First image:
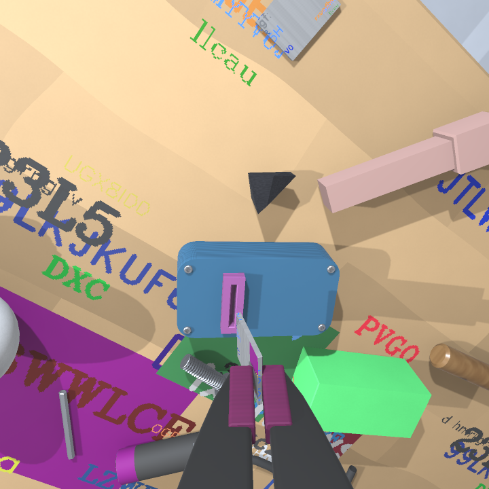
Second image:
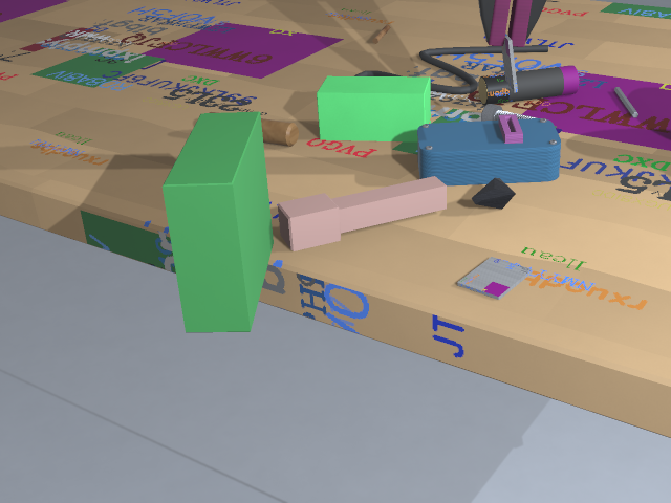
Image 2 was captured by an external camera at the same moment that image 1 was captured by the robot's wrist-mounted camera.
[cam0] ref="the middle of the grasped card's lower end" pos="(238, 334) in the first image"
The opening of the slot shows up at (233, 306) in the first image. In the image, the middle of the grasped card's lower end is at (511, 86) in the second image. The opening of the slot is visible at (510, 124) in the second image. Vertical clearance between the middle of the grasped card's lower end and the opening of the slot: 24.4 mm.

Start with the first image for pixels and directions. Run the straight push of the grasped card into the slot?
Not yet. Tilt the grasped card's back end 8° left and 2° closer to the camera, pivoting on its leading end. Twist it 5° clockwise, as seen from its back end. Then guide it straight in.
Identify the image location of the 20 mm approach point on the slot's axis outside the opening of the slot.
(237, 329)
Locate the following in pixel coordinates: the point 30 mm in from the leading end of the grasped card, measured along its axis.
(258, 378)
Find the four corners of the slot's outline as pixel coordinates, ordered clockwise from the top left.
(231, 285), (237, 285), (234, 327), (229, 327)
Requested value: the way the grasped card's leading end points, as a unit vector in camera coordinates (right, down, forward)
[-0.27, -0.39, 0.88]
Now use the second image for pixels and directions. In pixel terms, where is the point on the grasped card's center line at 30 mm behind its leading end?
(505, 38)
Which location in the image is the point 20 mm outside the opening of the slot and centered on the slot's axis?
(511, 93)
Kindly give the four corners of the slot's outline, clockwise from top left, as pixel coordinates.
(505, 117), (510, 117), (515, 131), (511, 131)
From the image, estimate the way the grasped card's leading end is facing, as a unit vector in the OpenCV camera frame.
[0.20, 0.86, 0.47]
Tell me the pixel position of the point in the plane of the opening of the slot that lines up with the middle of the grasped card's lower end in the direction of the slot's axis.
(510, 124)
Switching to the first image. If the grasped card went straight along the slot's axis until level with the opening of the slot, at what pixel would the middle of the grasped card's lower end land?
(233, 306)
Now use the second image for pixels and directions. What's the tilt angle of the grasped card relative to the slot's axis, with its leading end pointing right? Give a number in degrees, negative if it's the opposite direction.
+8
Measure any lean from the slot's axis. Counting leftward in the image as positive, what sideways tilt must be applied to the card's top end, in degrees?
-8°
